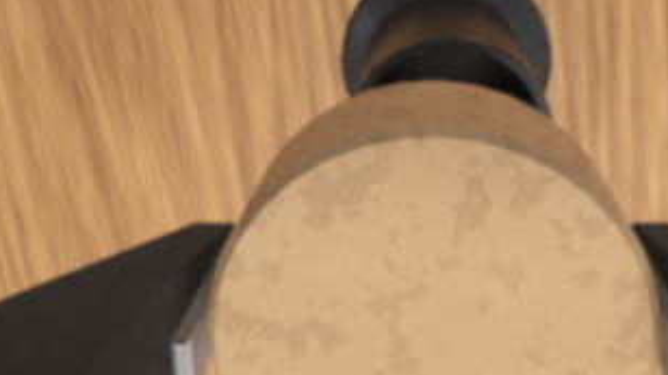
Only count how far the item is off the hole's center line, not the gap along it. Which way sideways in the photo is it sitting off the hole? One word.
left
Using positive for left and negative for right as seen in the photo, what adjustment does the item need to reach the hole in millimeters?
-3.4 mm
